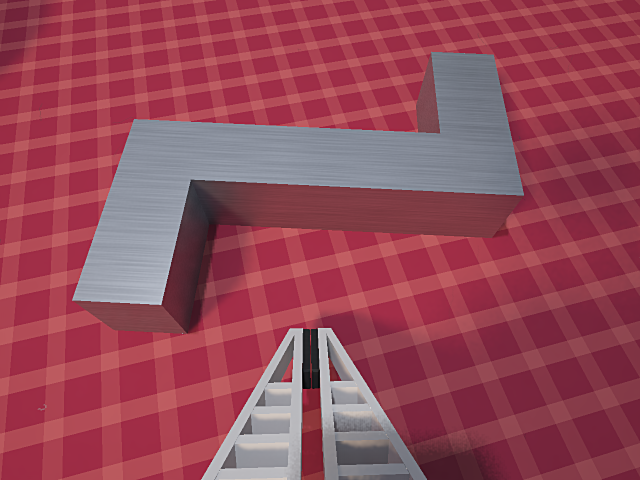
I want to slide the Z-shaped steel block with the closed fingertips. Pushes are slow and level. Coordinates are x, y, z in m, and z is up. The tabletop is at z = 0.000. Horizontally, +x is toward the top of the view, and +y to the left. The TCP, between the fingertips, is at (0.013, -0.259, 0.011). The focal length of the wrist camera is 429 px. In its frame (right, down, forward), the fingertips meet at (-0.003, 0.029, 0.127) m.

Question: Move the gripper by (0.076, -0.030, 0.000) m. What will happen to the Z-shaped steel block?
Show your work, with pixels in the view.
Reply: The push goes from (310, 336) to (391, 140).
In the view, it goes mostly up.
The center of mass is at (319, 180).
The push's line passes right of the center of mass.
Pushing up, right of the center of mass, turns it counterclockwise.
Answer: It slides, and turns counterclockwise by about 20° (seen from above).

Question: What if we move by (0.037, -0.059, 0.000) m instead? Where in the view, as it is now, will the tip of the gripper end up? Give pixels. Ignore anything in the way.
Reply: (484, 230)
